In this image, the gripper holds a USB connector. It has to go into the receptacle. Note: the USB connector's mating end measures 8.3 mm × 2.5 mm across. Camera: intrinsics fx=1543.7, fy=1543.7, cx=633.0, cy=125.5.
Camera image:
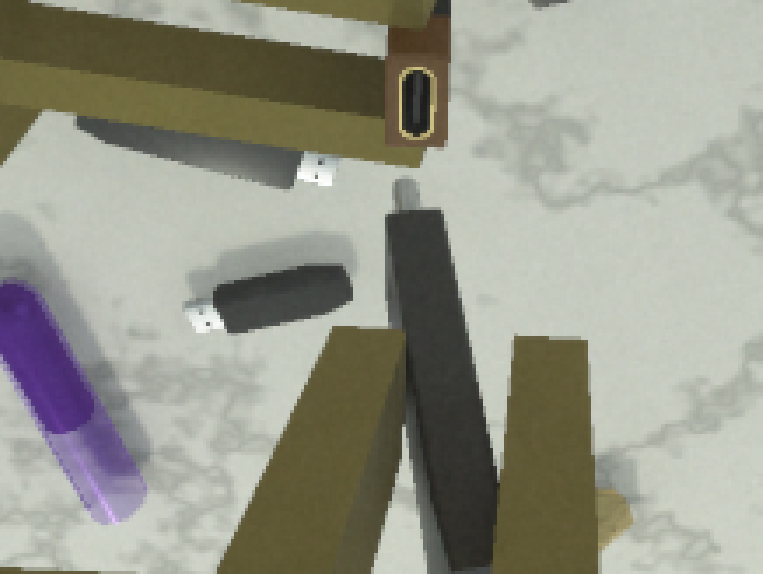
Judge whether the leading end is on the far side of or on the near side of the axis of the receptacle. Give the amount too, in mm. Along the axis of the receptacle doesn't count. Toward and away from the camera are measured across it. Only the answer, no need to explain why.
far side, 1.2 mm
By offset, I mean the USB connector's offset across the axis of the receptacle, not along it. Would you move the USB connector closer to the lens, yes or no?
Yes
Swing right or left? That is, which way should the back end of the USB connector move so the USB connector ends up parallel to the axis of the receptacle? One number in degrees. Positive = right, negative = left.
-9
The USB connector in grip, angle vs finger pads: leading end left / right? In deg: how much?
left, 13°
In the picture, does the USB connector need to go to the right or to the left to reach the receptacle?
It needs to go to the right.
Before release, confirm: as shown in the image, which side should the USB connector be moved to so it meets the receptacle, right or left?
Right
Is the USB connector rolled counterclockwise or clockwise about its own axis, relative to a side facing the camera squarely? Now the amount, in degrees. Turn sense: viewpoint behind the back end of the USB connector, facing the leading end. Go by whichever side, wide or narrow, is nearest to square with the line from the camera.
clockwise, 8°
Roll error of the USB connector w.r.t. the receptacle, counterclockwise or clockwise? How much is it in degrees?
counterclockwise, 1°
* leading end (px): (405, 206)
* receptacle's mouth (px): (416, 103)
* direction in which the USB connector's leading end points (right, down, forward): [-0.23, -0.61, 0.76]
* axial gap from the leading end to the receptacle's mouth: 16.3 mm
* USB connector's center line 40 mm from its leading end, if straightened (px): (386, 525)
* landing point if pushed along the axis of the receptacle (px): (410, 111)
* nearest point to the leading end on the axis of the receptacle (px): (411, 197)
